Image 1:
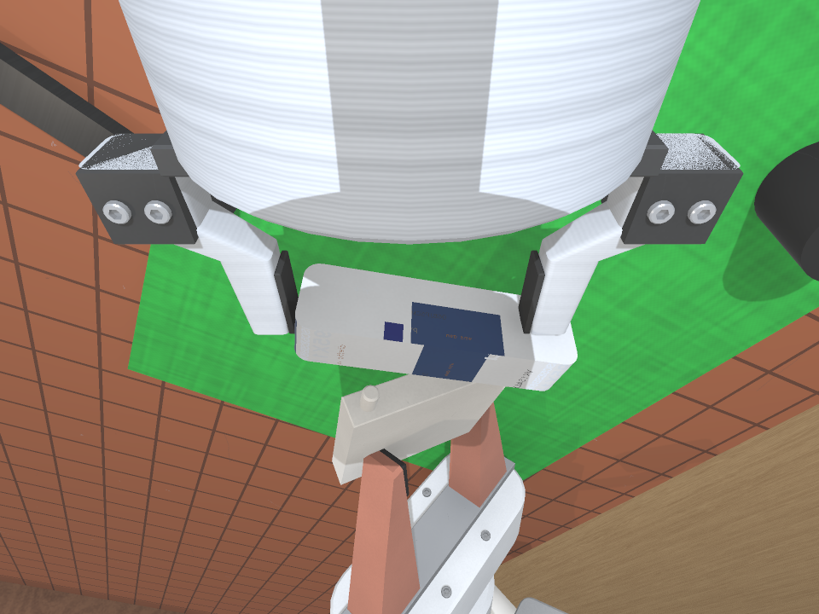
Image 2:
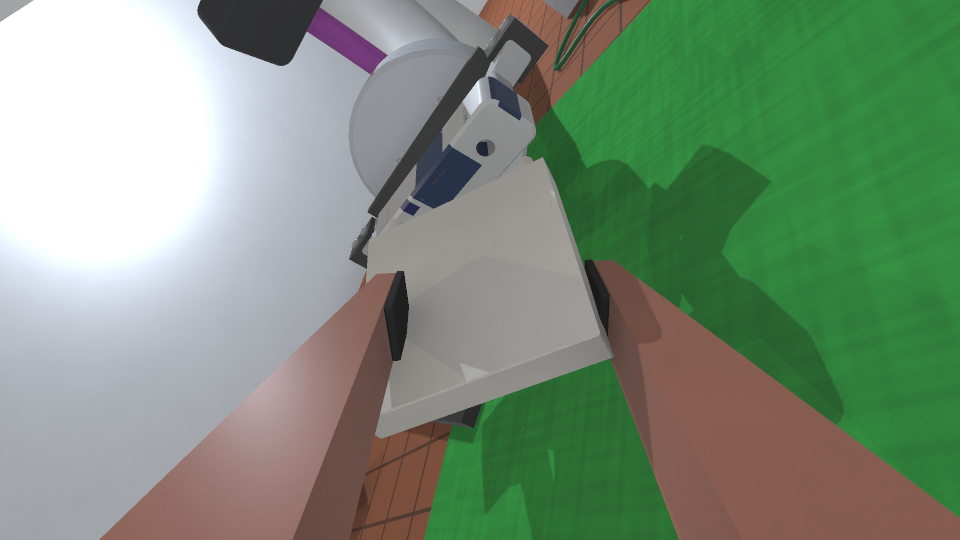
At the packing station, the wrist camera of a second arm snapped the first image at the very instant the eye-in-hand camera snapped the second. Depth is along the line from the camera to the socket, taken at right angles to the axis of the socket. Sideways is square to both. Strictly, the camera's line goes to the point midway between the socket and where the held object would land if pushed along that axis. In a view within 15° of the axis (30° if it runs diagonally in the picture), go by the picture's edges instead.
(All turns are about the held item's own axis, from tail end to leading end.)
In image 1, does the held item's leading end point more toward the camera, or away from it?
Toward
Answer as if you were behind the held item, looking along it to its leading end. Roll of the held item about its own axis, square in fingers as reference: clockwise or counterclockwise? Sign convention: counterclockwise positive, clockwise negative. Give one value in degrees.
+23
